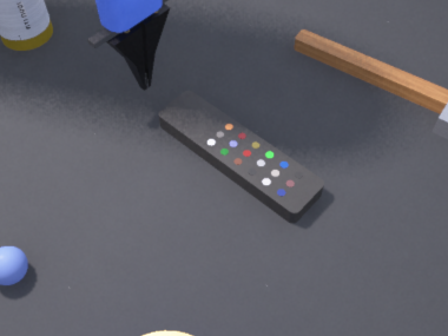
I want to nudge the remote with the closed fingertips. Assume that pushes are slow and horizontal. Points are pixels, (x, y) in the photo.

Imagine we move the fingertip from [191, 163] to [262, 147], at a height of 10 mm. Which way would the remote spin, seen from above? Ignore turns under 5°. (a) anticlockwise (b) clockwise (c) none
c
